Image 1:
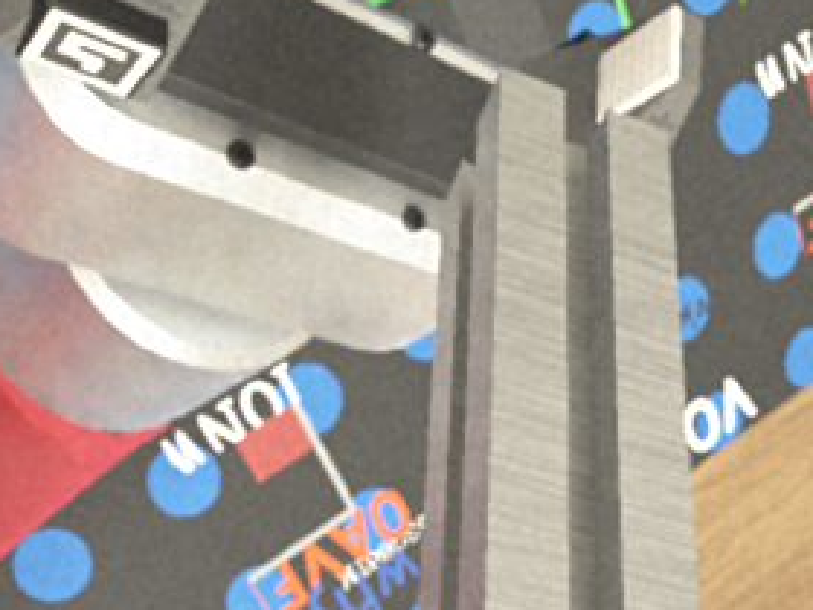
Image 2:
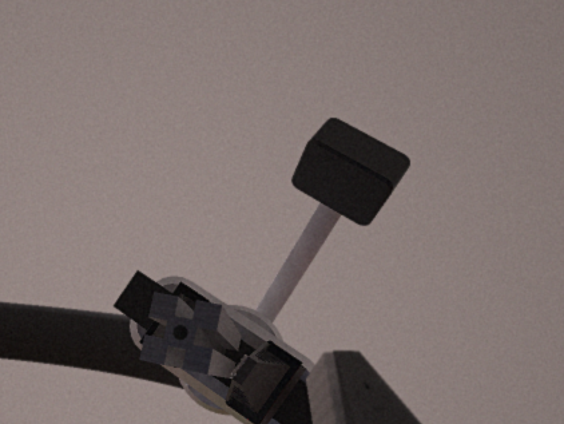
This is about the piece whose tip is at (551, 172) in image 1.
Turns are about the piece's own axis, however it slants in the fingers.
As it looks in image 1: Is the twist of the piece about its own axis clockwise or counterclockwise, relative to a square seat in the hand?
clockwise
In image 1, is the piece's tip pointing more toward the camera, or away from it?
away
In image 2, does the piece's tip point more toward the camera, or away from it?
toward
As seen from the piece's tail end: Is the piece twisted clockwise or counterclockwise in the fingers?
clockwise
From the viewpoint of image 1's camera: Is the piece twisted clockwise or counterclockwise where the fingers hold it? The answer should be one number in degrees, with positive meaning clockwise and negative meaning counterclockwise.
22.9
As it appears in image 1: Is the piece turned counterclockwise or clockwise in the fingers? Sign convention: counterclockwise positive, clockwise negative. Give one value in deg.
-22.9
